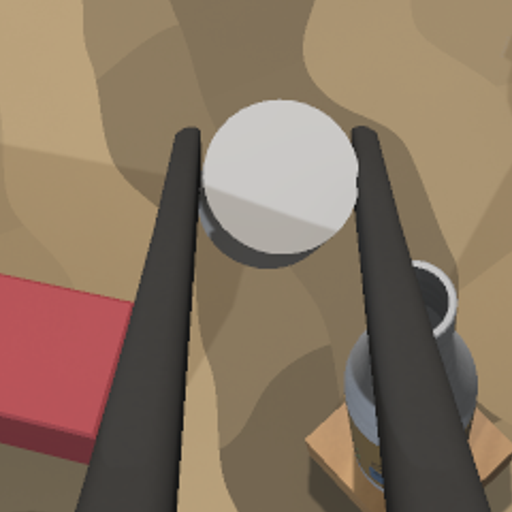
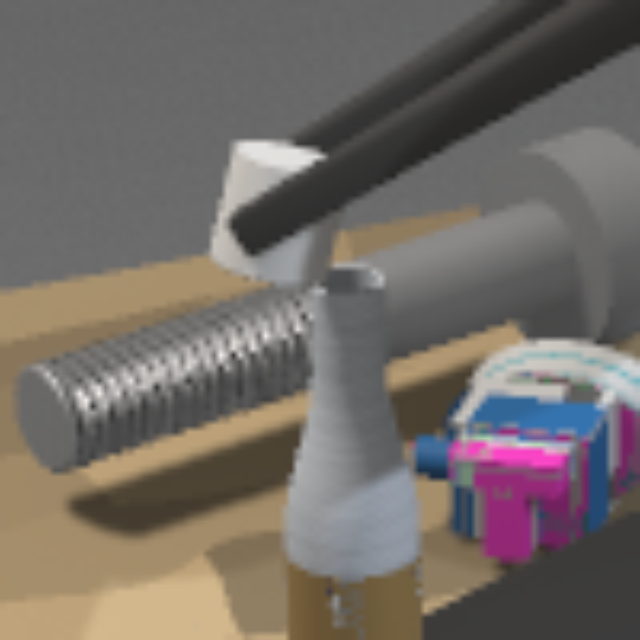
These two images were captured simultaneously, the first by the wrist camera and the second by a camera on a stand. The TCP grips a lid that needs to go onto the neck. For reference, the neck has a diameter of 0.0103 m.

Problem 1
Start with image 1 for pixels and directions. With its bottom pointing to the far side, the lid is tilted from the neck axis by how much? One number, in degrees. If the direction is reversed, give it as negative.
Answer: 15
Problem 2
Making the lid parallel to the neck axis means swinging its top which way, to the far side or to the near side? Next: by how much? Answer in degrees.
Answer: Far side, 15°
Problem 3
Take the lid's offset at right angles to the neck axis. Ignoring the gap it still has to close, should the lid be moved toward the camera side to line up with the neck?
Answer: Yes
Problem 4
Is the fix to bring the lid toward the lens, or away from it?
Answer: Toward the lens, 11 mm.
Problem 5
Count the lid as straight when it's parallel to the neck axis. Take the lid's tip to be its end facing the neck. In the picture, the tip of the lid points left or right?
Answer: left
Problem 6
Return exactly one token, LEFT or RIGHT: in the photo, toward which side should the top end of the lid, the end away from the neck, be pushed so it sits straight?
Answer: LEFT
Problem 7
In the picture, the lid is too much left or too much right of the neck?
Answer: Too much left
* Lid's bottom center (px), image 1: (267, 199)
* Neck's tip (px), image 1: (412, 300)
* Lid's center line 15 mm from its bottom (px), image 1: (281, 176)
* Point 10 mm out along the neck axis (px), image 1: (412, 271)
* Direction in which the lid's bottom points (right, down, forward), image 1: [-0.05, 0.16, 0.99]
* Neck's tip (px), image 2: (347, 279)
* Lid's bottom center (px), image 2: (267, 268)
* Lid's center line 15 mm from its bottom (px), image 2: (293, 161)
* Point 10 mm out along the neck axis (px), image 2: (346, 212)
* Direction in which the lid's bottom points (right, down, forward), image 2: [-0.18, 0.91, 0.37]
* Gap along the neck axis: 9 mm
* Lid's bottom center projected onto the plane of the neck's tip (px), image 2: (269, 330)
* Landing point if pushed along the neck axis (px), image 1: (274, 228)
